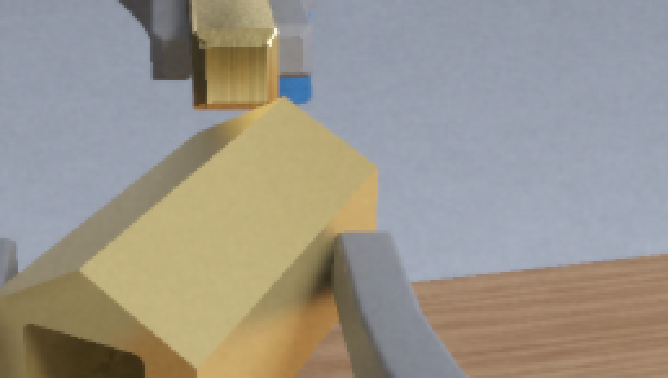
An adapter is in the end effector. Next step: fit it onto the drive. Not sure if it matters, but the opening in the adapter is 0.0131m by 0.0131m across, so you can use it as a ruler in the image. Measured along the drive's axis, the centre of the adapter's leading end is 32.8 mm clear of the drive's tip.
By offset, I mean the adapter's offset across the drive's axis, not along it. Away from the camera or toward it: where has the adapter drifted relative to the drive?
Away from it
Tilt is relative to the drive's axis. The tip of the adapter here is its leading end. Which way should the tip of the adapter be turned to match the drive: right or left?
Left
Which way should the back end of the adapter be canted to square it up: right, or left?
It should be canted right.
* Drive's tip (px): (236, 74)
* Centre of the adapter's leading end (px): (284, 199)
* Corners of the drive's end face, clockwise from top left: (199, 41), (272, 39), (272, 107), (200, 108)
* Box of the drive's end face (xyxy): [199, 39, 272, 108]
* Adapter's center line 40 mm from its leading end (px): (122, 361)
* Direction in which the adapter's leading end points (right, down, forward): [0.51, -0.29, 0.81]
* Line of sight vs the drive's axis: 21°
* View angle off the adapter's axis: 34°
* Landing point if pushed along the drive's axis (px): (263, 99)
